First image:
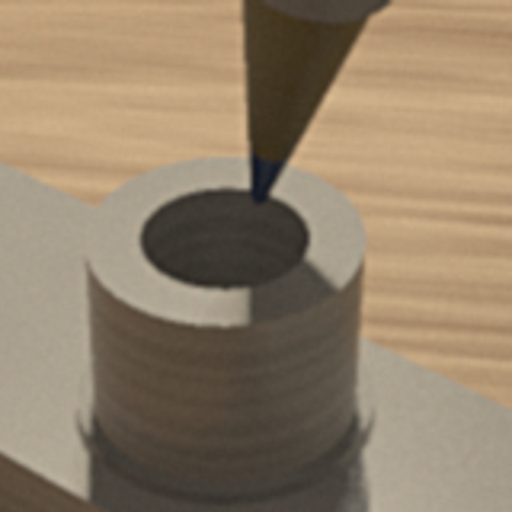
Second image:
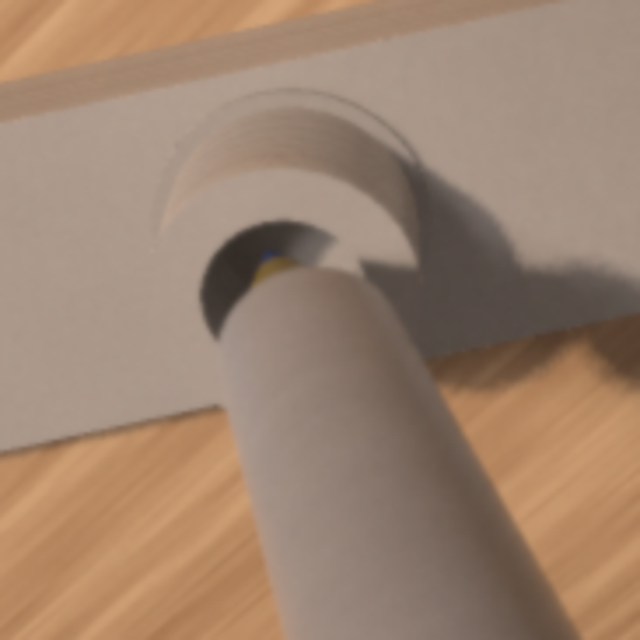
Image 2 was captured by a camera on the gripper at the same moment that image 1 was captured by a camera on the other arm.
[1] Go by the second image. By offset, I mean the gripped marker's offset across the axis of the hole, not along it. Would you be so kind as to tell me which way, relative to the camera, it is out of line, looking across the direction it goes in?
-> Toward the camera
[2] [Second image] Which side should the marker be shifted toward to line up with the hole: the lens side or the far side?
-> the far side
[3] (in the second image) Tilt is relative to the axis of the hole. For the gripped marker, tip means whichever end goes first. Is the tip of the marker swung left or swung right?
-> It's swung left.
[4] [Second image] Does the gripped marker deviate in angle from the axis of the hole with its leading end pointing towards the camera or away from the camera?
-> away
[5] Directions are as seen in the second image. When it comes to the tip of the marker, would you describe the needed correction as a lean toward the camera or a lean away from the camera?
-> Toward
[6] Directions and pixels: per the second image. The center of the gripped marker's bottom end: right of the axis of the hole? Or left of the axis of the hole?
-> left
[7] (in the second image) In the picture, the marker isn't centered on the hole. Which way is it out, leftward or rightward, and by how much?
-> Leftward, 2.0 mm
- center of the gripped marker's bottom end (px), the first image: (258, 199)
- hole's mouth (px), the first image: (224, 237)
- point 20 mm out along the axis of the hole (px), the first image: (224, 83)
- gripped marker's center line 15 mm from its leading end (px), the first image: (283, 93)
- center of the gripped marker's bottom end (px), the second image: (271, 258)
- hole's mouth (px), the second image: (284, 298)
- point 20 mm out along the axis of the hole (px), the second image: (275, 375)
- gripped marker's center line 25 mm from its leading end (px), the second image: (302, 333)
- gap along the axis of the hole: 2.0 mm
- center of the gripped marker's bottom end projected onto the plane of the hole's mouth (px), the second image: (272, 252)
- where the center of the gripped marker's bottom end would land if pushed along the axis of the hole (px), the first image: (258, 213)
